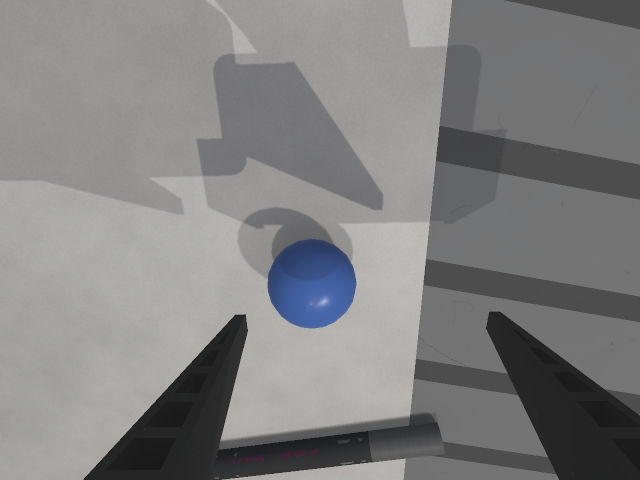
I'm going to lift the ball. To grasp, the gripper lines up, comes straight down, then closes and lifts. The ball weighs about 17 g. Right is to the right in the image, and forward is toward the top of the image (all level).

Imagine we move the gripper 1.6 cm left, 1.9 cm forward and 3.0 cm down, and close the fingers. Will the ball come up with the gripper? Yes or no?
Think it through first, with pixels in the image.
Open fingertips: (218, 233) and (424, 229)
Their height above the table: 2.5 cm
Way in: clear.
Between the pads: nothing. They close 0.5 cm to the side of it.
Answer: No

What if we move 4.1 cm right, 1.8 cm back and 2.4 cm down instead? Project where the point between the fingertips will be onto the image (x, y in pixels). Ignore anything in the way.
(459, 322)

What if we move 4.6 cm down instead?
(356, 257)

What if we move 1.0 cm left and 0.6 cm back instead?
(333, 335)

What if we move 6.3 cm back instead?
(357, 449)
